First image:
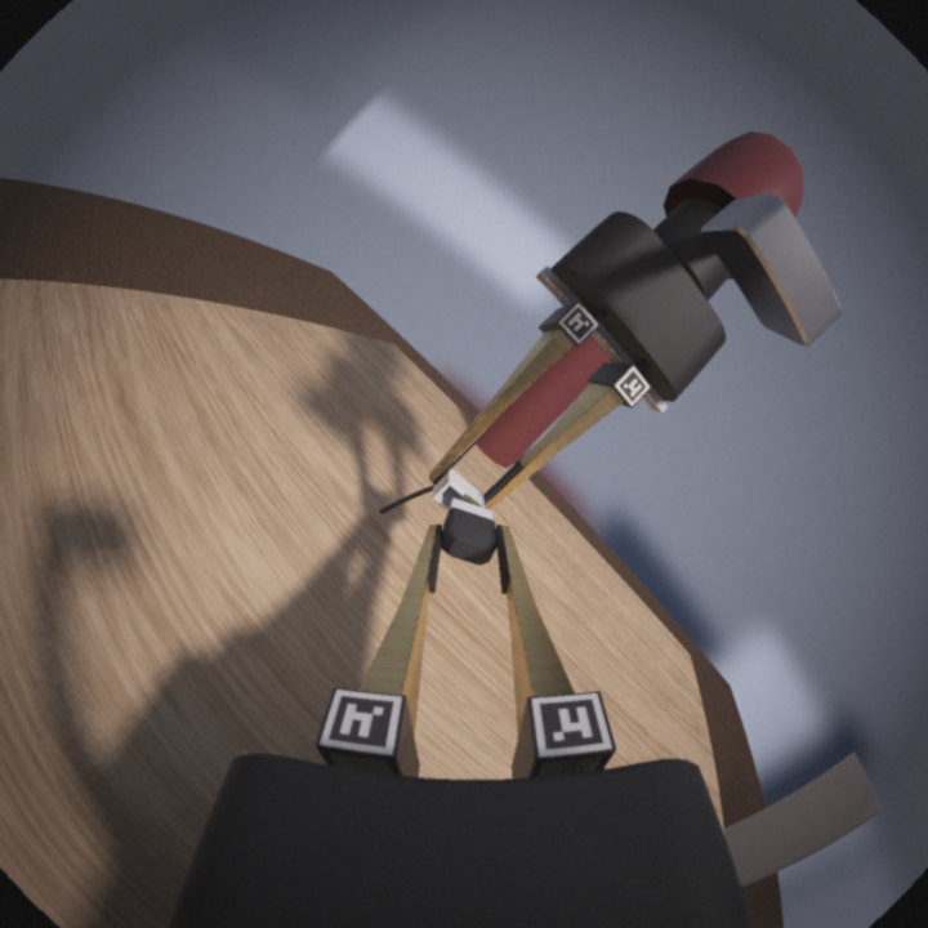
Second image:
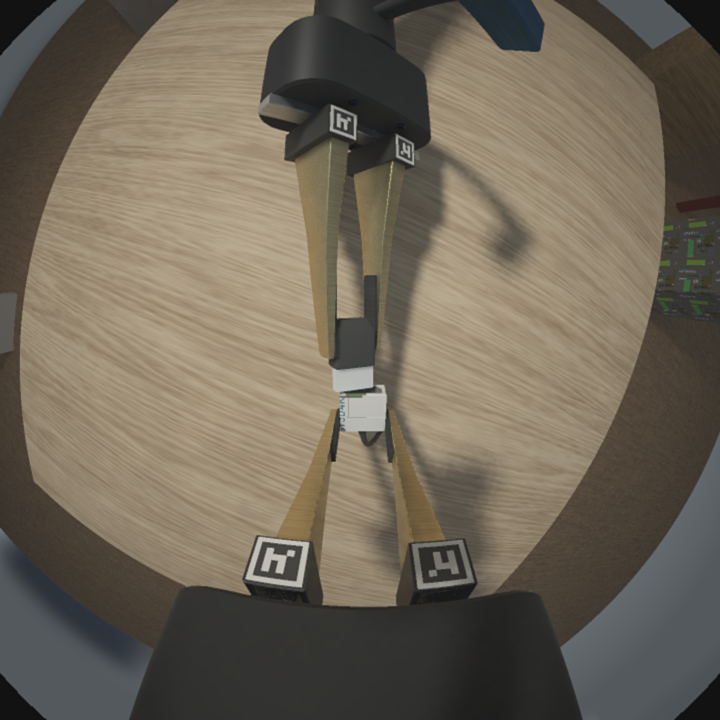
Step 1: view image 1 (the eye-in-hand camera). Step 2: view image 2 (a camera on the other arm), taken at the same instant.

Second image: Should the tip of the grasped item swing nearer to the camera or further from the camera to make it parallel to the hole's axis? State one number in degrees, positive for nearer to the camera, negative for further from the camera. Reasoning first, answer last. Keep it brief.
Tip at (351, 387)
30 mm back along its center line: (351, 334)
If it were straight, that would be at (351, 335)
The difference has a component of 1.3 px further from the camera
At about 0.48 px/mm, that's 1.3 / 0.48 = 2.7 mm
Its rear end leans asin(2.7 / 30) = 5° that way, so its tip points nearer to the camera
So: -5
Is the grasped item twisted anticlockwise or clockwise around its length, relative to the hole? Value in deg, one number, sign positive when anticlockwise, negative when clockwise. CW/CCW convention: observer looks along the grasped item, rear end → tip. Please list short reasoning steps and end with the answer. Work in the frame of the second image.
Across its tip, its midline runs from (333, 389) to (369, 384)
Matched to the hole, that would run from (332, 387) to (371, 387)
So it's rolled about 21° anticlockwise
So: 21
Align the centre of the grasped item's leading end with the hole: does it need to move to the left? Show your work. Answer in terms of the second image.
Tip at (351, 387), hole at (362, 389)
Gap along the axis ≈ 1.9 mm
Pushed straight in, it lands at (351, 390)
Its miss has a component of 10.9 px to the left
Scale that way ≈ 1.77 px/mm
Offset = 10.9 / 1.77 = 6.2 mm
So: no
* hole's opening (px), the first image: (459, 504)
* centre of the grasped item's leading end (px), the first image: (469, 512)
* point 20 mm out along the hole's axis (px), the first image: (460, 520)
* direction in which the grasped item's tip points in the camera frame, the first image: [0.02, -0.36, 0.93]
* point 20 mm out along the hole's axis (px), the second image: (363, 356)
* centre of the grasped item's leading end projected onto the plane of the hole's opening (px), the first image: (469, 510)
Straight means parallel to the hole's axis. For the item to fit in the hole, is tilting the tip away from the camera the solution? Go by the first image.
Yes
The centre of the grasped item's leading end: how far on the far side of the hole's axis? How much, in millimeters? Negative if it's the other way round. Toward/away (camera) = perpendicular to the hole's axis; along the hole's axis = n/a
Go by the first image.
3.9
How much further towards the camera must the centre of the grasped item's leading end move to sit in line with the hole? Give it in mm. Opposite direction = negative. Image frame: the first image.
3.9
